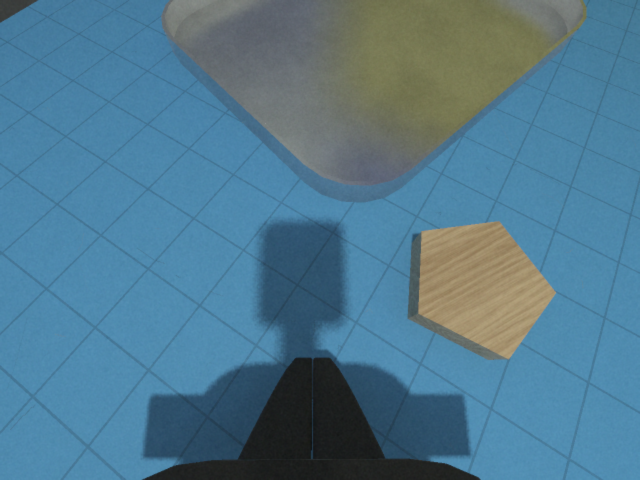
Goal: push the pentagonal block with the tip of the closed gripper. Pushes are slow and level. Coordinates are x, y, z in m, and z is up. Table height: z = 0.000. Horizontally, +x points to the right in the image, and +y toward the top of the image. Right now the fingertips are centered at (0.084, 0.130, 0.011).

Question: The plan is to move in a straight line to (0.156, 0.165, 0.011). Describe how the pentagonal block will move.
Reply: It slides along with almost no turn.

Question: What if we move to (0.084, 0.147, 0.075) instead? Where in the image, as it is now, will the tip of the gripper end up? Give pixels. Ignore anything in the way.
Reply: (313, 293)
